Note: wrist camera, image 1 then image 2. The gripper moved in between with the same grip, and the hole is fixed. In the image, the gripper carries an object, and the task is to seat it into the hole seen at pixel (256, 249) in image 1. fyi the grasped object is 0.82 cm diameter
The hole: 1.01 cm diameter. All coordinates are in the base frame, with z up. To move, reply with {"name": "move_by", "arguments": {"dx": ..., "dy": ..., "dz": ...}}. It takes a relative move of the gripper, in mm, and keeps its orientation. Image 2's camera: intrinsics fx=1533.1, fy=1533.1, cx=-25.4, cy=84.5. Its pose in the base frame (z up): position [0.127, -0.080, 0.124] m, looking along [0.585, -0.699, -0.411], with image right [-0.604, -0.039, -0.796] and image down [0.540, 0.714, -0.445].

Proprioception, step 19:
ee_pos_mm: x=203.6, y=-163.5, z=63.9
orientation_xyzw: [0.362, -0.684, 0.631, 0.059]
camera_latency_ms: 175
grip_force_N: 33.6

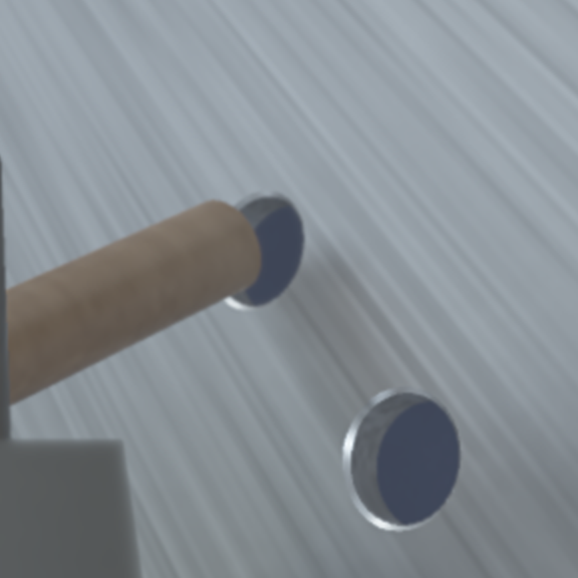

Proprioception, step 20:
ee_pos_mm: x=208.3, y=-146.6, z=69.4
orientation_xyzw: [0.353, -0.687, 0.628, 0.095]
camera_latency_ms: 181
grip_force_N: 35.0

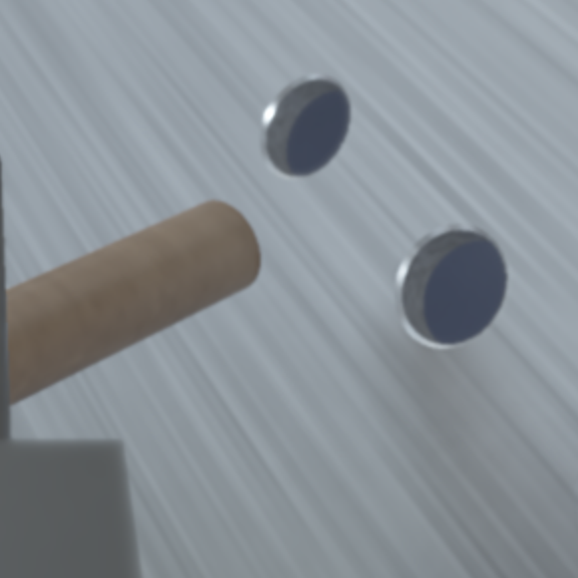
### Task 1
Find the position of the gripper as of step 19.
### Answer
x=203.6, y=-163.5, z=63.9
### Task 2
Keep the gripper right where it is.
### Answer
{"name": "move_by", "arguments": {"dx": 0.0, "dy": 0.0, "dz": 0.0}}
